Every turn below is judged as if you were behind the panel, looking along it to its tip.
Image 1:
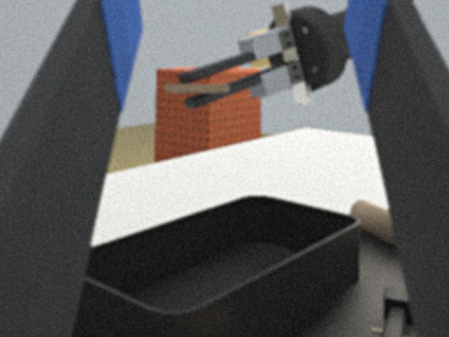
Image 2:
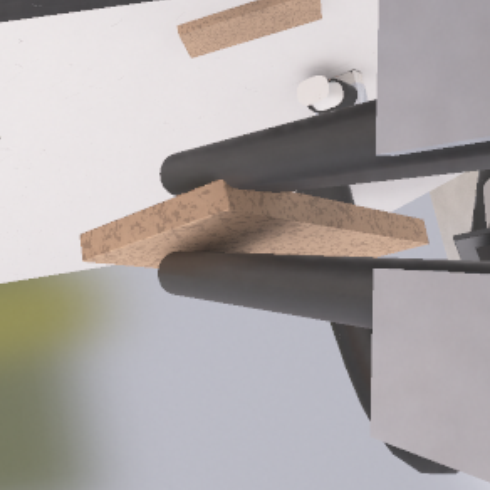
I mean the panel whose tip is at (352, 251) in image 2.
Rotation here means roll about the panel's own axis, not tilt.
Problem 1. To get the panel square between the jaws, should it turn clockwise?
Yes
